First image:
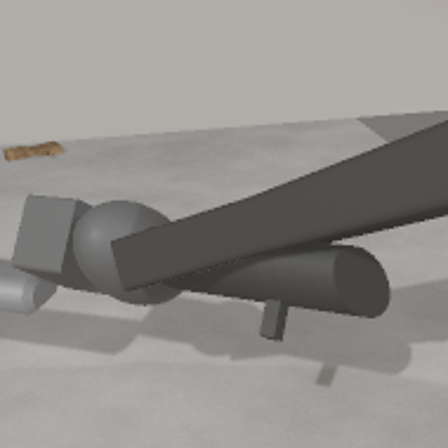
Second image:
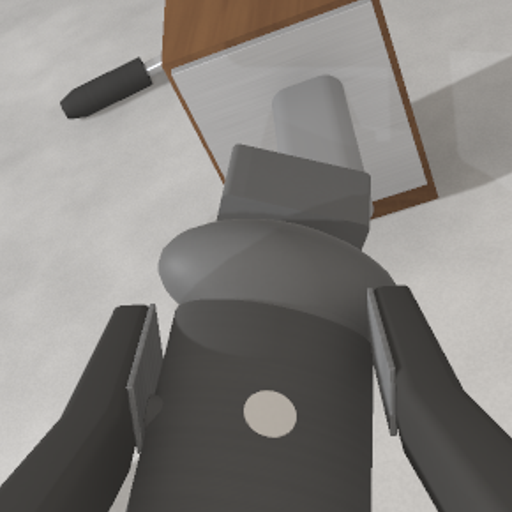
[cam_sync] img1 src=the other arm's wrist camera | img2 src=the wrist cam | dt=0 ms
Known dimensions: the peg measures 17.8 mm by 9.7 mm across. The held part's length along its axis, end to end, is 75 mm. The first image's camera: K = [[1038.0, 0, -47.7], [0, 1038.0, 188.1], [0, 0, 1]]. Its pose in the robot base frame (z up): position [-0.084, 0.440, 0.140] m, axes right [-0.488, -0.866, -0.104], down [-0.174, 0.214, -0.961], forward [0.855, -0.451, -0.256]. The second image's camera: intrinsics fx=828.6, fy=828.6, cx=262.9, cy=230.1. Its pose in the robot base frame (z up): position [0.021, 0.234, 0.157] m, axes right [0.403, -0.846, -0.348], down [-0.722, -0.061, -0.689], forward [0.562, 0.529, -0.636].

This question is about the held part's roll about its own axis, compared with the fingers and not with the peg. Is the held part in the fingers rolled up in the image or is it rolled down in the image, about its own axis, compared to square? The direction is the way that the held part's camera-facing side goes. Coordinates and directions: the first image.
up
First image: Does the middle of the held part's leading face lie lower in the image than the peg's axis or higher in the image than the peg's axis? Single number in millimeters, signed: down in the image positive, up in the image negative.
-11.4
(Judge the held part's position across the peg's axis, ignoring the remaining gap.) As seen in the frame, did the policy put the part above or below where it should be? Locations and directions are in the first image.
Above
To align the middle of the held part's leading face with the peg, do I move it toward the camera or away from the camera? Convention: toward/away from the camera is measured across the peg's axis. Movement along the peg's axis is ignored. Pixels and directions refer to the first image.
away
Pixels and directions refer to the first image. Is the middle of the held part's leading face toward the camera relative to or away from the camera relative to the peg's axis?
toward
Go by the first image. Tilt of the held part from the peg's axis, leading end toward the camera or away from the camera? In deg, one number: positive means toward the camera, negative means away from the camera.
-10
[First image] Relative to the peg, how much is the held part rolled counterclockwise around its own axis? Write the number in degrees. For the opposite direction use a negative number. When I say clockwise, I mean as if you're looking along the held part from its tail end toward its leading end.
-32
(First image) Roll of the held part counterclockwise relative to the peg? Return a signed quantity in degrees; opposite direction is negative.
-32
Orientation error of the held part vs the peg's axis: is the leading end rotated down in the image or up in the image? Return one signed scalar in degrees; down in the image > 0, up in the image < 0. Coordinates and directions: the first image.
-2
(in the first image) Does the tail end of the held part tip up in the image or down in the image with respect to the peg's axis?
down
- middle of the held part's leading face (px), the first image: (48, 243)
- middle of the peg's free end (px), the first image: (45, 289)
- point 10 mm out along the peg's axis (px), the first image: (82, 294)
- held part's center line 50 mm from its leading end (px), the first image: (243, 267)
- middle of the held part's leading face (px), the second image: (293, 192)
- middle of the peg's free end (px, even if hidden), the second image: (331, 224)
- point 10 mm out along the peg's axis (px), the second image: (337, 258)
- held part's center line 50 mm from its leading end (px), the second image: (263, 420)
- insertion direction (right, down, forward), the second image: [-0.06, -0.66, 0.75]
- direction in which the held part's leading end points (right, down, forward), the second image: [0.11, -0.68, 0.72]
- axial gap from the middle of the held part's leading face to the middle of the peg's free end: 3.9 mm
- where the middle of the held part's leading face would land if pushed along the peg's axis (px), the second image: (291, 179)
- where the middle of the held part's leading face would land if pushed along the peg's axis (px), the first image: (34, 241)
